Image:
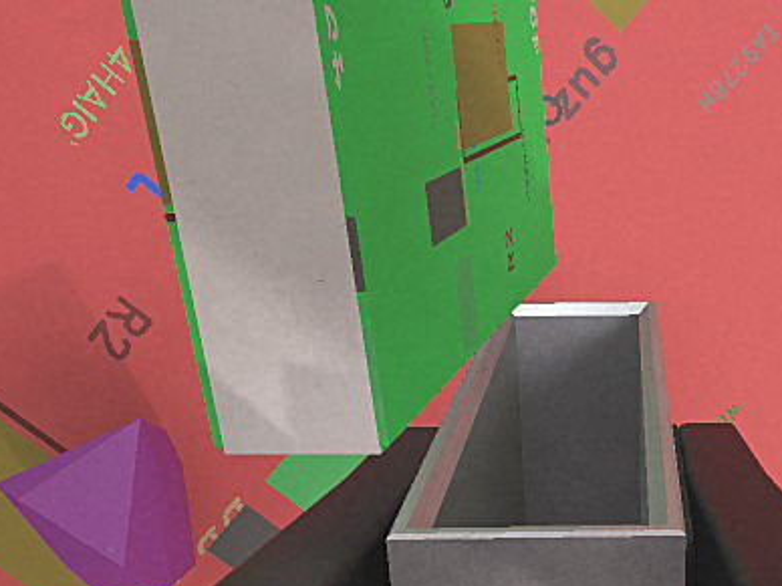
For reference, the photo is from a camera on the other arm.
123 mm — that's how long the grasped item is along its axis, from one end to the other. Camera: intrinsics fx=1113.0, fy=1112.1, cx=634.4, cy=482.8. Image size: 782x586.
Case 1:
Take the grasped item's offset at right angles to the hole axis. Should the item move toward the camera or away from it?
toward
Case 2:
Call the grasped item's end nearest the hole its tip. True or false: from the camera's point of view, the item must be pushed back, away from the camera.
False
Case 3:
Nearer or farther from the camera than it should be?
farther
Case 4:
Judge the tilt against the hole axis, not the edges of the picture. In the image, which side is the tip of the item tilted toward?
Right
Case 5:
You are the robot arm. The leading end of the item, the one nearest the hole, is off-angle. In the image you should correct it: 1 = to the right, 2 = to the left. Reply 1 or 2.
2
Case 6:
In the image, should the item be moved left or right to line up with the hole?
Right
